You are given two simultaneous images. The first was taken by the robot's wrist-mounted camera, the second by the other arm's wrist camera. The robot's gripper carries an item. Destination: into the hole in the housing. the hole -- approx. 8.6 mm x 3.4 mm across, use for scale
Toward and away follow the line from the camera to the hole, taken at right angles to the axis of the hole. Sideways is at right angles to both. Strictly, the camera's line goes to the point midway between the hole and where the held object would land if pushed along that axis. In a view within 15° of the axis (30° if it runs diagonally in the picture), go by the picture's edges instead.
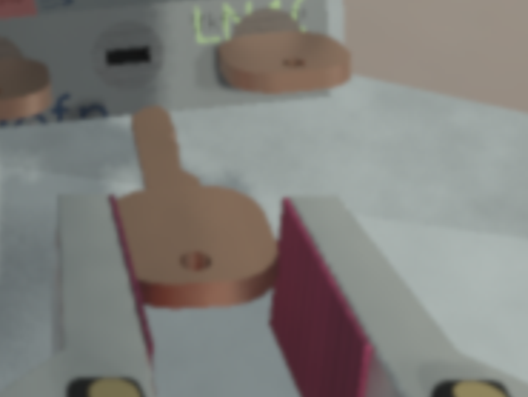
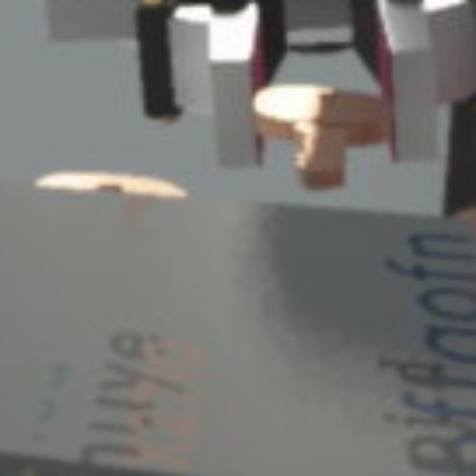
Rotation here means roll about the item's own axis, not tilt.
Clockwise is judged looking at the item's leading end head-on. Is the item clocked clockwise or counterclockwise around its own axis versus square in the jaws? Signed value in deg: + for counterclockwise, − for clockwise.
-6
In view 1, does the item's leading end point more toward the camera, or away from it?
away
